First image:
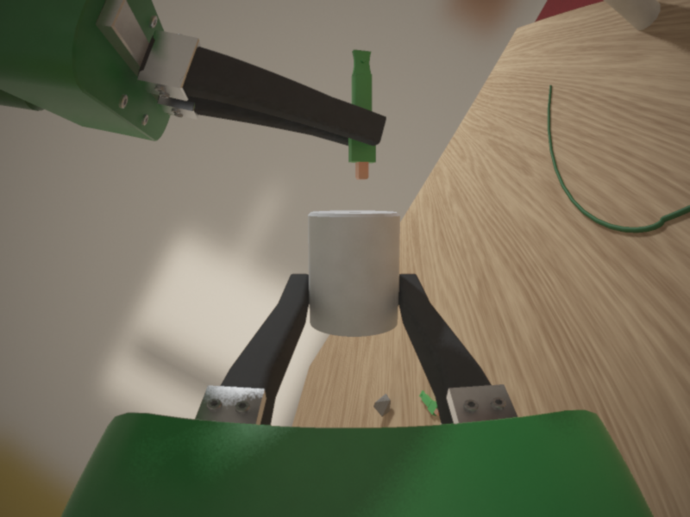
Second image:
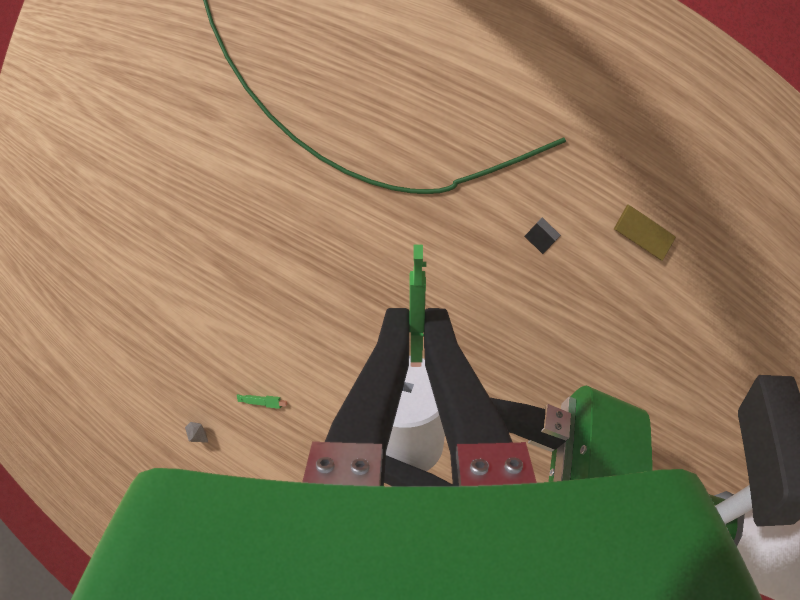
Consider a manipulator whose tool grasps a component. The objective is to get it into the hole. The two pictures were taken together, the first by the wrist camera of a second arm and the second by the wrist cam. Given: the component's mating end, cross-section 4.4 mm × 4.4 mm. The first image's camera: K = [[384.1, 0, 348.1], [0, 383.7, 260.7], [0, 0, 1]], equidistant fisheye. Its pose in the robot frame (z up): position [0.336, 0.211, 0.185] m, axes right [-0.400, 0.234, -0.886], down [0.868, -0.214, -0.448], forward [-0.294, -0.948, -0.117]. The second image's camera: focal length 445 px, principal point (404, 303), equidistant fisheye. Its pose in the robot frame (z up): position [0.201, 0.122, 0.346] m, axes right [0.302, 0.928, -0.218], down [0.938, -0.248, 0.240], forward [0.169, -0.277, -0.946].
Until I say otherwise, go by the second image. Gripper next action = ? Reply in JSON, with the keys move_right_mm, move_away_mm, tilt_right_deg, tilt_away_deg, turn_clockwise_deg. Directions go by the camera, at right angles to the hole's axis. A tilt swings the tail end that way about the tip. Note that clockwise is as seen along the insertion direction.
{"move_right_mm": -3.7, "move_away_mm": -1.9, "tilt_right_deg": 0, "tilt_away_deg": 0, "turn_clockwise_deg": 16}
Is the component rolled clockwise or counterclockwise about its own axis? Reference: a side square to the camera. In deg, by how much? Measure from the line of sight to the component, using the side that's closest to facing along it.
Can't tell exactly from this view: probably between 8° clockwise and 22° counterclockwise. I'd look again from closer, or from another side.
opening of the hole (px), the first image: (355, 212)
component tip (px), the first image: (362, 179)
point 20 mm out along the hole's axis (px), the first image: (355, 165)
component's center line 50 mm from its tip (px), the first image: (361, 66)
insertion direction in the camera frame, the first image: [0.00, 0.99, 0.16]
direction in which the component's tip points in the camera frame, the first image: [0.00, 0.99, 0.16]
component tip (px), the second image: (416, 363)
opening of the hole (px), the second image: (407, 387)
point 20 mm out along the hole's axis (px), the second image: (407, 357)
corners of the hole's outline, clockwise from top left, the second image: (403, 381), (414, 384), (411, 392), (399, 390)
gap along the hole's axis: 14 mm
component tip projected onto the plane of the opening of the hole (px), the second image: (415, 383)
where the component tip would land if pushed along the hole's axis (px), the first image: (361, 212)
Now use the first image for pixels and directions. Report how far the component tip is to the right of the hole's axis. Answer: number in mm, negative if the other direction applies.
3
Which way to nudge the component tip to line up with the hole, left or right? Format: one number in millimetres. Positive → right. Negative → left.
-3
